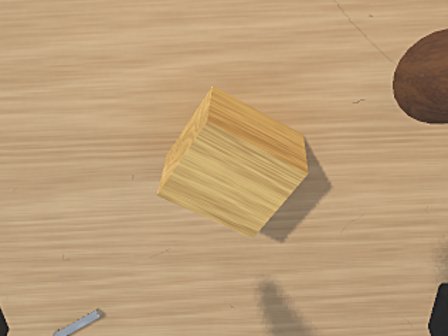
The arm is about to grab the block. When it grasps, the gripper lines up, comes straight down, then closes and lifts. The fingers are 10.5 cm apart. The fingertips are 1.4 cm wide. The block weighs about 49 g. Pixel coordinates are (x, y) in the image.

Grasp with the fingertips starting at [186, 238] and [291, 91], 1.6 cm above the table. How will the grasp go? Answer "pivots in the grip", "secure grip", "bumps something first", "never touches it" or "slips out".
secure grip
